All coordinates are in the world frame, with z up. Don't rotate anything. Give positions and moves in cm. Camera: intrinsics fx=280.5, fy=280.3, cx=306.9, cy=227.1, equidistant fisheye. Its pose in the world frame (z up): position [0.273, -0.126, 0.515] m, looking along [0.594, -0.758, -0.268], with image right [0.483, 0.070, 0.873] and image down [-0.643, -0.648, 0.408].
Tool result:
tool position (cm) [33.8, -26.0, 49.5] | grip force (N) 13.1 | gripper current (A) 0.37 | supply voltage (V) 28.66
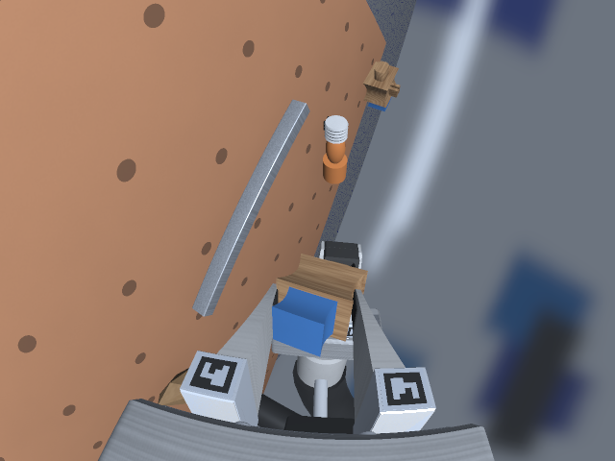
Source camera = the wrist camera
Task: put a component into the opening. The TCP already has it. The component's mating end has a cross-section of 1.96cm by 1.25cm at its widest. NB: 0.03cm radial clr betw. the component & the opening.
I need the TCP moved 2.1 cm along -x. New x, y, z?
[31.7, -26.0, 49.5]
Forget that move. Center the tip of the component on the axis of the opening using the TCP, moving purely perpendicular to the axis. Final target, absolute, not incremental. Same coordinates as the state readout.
[33.5, -27.0, 50.1]
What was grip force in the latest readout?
13.1 N
